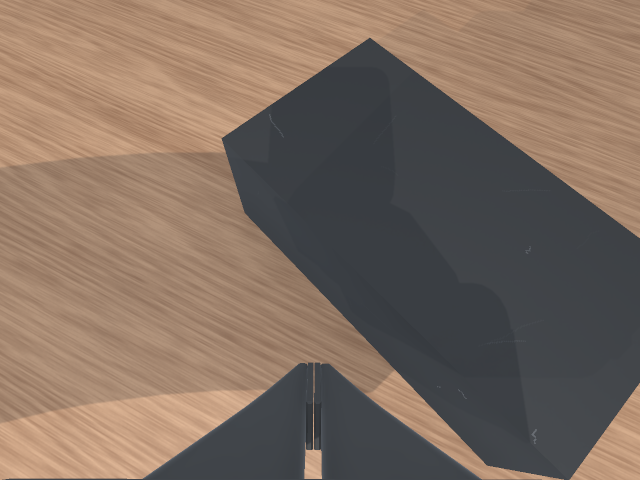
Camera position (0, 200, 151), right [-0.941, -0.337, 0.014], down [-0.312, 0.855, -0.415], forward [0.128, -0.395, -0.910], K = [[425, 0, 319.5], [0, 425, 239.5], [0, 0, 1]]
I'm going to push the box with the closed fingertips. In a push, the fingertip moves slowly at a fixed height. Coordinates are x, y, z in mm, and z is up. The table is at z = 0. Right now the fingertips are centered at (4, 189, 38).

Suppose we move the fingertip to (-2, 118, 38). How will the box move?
It slides, and turns clockwise by about 30° (seen from above).
